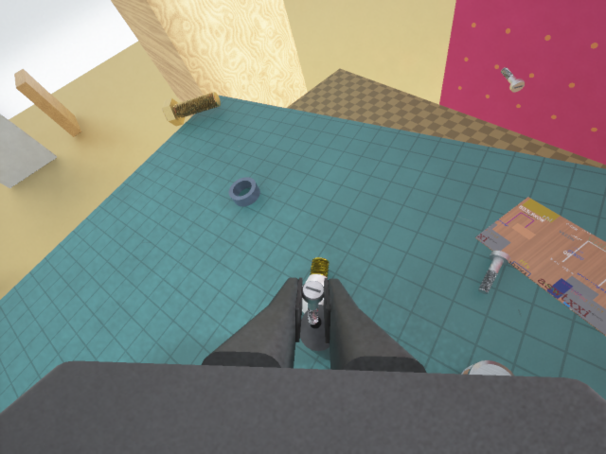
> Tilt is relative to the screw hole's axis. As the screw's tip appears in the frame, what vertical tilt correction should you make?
Tip tilted up
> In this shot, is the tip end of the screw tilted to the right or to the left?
It's tilted to the left.
